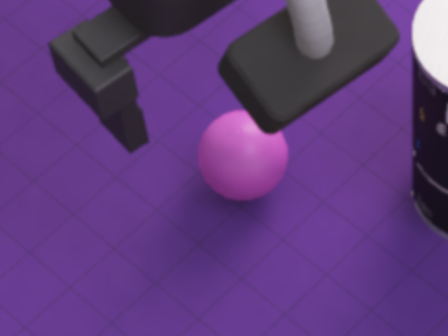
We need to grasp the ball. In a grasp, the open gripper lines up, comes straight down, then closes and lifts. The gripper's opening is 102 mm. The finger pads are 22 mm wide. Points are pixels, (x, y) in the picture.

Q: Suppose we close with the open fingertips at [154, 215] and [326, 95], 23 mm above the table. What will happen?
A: It's held firmly, and lifts cleanly.
